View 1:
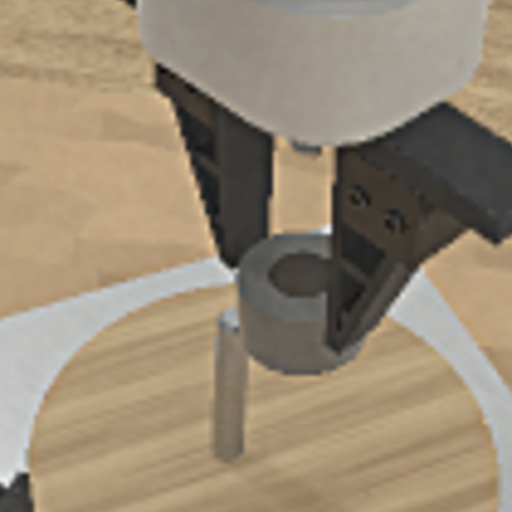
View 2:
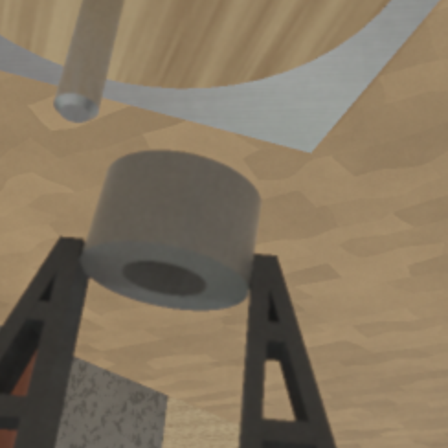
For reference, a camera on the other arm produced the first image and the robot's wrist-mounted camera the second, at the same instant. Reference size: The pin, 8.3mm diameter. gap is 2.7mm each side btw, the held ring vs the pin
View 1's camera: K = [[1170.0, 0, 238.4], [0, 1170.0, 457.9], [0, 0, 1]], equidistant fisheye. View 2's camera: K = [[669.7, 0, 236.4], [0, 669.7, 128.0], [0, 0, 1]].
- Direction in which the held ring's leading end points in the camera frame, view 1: [0.05, 0.62, 0.78]

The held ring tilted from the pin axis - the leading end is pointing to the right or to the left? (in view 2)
Right

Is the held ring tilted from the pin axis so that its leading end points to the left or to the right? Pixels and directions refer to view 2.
Right
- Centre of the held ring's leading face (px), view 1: (302, 329)
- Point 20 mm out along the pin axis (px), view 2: (50, 209)
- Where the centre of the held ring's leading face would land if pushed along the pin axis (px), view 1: (297, 373)
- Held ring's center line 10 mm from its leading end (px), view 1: (302, 295)

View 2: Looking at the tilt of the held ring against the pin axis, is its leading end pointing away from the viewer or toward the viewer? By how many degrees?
3 degrees toward

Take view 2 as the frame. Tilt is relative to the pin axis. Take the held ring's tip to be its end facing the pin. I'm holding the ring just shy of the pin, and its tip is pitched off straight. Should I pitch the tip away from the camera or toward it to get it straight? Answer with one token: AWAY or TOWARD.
AWAY
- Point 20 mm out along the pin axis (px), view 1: (238, 253)
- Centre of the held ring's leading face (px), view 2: (183, 192)
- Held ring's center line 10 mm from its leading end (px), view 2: (171, 245)
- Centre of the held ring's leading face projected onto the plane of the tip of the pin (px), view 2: (191, 124)
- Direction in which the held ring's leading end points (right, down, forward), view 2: [0.15, -0.81, 0.56]
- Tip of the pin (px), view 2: (74, 113)
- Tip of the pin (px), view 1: (234, 316)

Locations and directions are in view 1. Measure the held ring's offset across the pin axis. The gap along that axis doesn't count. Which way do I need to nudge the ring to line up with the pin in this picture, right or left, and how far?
Left, 15 mm

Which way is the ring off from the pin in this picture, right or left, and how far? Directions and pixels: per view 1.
Right, 15 mm
